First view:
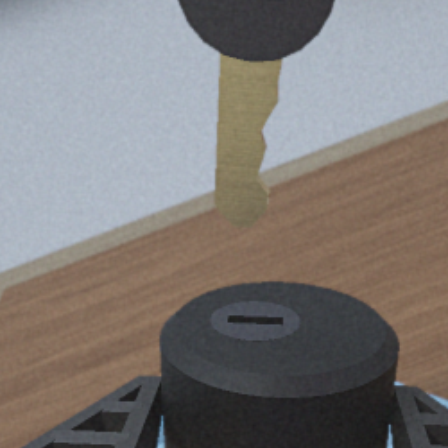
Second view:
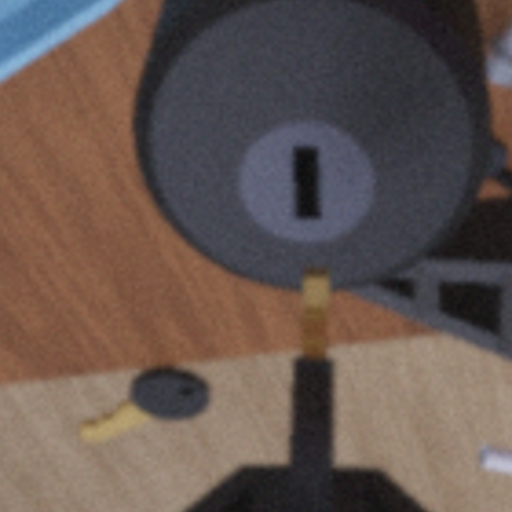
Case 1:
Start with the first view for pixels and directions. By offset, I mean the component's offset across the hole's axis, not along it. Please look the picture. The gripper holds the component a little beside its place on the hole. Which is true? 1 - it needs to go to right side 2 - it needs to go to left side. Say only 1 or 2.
1
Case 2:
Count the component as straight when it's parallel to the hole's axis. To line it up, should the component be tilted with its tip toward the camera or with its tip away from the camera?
Tilt it 2° with its tip toward the camera.
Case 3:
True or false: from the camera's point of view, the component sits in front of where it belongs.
True
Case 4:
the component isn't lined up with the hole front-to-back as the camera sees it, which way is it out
forward, toward the camera
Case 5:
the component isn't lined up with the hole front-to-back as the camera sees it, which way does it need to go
back, away from the camera
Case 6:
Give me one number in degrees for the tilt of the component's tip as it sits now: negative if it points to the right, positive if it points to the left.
+3°
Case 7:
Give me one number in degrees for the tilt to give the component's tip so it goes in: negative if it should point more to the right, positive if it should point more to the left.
-3°
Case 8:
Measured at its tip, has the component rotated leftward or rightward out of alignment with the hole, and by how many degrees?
Leftward, 3°
